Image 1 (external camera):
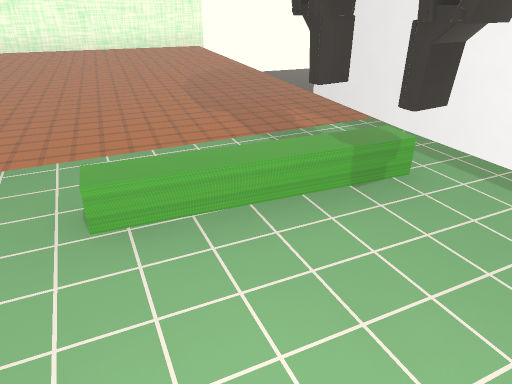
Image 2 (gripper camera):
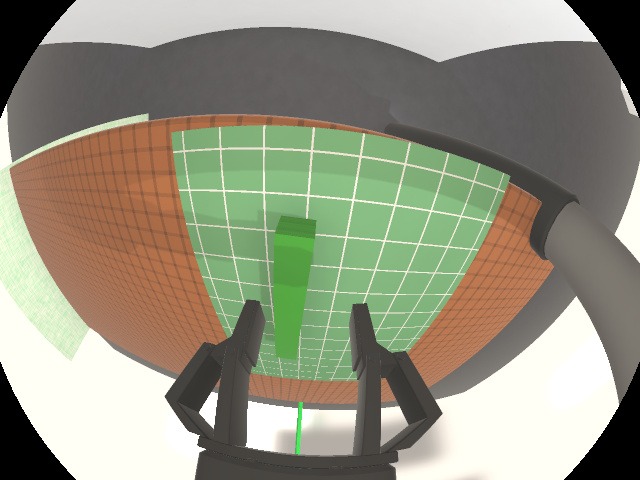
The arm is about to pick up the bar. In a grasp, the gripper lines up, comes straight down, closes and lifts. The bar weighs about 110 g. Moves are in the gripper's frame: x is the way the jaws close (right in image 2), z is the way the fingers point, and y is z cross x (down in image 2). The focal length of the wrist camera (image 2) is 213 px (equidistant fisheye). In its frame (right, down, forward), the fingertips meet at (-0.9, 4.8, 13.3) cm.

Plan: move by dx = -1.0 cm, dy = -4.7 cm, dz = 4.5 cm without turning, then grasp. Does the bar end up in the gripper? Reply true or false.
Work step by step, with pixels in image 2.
Open fingertips: (253, 215) and (336, 215)
Their height above the table: 0.9 cm
Way in: clear.
The fingers overlap it by 1.6 cm from their tips.
Width at the pads: 2.6 cm
Once gripped, the pads press on it head-on.
Weight: about 110 g
Center of mass: (289, 309), 9.2 cm horizontally from the middle of where it's gripped
The pads can hold that.
Answer: true

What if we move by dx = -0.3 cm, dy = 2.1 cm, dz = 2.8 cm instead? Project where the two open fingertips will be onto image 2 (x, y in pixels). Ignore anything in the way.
(270, 299) and (341, 301)

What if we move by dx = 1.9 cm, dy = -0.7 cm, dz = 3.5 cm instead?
(295, 269) and (372, 270)

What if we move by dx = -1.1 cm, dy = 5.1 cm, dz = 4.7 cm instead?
(271, 303) and (330, 305)

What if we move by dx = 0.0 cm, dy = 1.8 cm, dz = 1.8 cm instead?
(271, 306) and (346, 309)
